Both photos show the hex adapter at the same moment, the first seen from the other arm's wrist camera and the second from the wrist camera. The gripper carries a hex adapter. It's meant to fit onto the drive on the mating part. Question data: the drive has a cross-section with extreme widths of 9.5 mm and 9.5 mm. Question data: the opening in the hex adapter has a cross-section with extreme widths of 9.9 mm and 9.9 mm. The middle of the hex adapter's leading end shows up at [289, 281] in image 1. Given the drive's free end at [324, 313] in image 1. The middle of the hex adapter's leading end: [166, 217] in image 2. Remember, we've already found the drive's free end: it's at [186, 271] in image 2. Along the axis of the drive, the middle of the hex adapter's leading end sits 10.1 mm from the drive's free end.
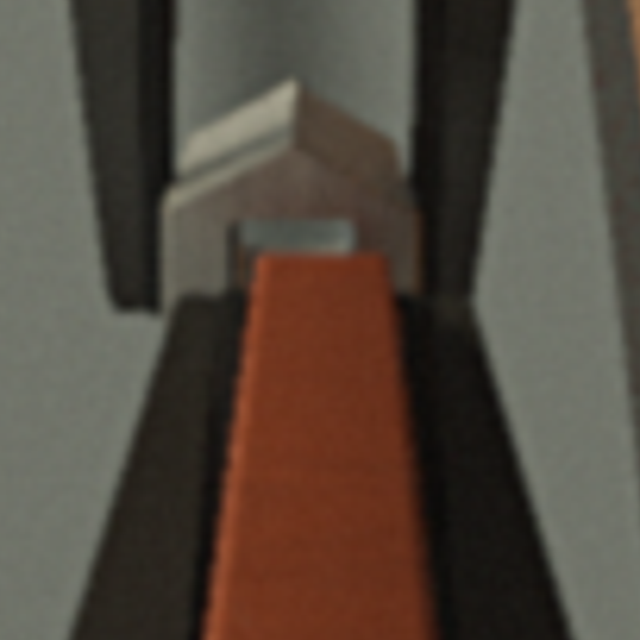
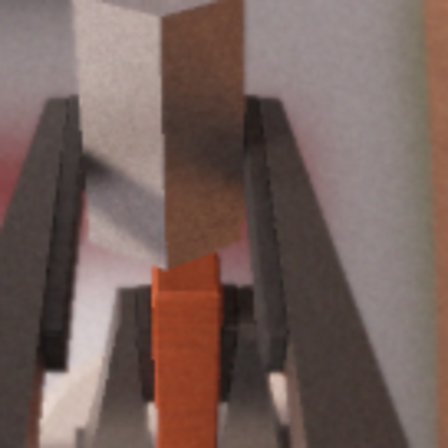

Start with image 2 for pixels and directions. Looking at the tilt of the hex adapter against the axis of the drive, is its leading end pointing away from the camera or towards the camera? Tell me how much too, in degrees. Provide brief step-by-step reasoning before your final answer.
If it were straight, the hex adapter would be seen about 48° from end-on
It's seen about 51° from end-on
Its rear end leans 51 - 48 = 3° away from the camera, so its leading end points towards the camera
So: 3° towards
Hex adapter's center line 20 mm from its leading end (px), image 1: [291, 231]
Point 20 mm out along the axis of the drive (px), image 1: [325, 243]
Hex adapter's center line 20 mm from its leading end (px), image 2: [162, 96]
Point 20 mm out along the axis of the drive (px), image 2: [186, 165]
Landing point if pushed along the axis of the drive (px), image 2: [166, 269]
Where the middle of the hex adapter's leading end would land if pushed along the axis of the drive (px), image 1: [287, 319]
